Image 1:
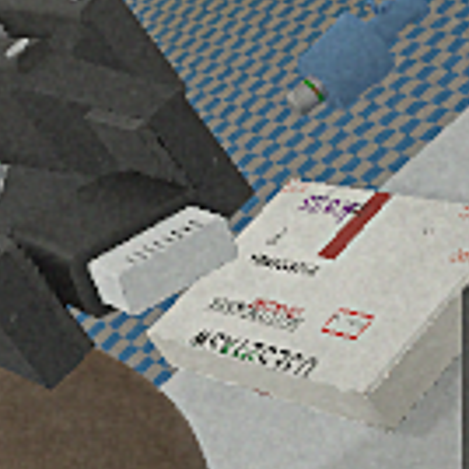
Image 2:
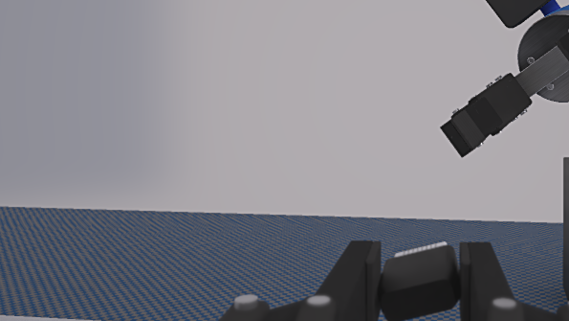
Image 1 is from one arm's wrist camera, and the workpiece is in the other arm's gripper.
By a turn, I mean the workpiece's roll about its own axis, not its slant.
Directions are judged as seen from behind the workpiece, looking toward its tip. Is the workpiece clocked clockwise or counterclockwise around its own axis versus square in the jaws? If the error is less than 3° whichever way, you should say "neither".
Counterclockwise
